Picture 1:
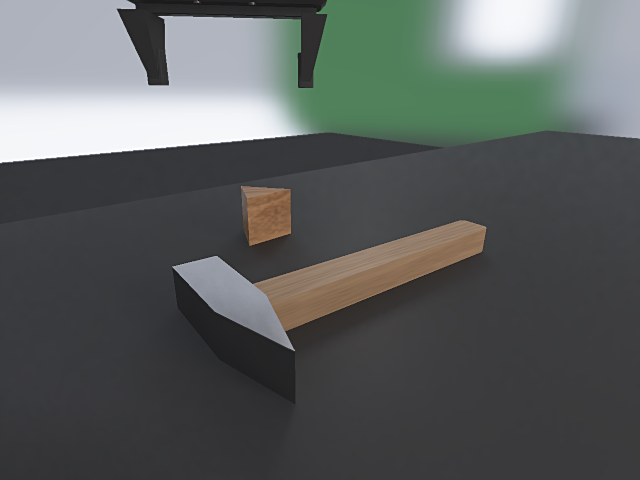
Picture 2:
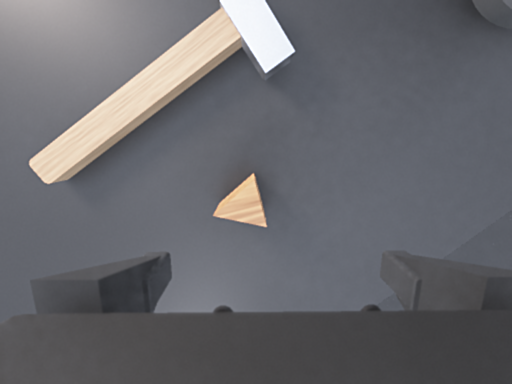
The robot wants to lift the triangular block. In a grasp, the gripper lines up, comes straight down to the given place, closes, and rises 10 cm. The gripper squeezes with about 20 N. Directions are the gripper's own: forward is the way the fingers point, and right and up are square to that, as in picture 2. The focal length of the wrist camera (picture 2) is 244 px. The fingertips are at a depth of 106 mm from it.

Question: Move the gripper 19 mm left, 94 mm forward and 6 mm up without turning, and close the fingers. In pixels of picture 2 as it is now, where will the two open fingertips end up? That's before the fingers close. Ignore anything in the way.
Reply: (185, 200) and (298, 200)

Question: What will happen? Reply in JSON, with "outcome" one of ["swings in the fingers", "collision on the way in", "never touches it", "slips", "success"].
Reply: {"outcome": "success"}

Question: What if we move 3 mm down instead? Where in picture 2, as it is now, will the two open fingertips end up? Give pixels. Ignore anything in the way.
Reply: (172, 272) and (379, 270)

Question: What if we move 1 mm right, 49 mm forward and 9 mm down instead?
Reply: (199, 239) and (340, 238)

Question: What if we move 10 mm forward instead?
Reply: (178, 255) and (369, 253)

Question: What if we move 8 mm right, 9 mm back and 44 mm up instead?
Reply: (177, 164) and (426, 164)
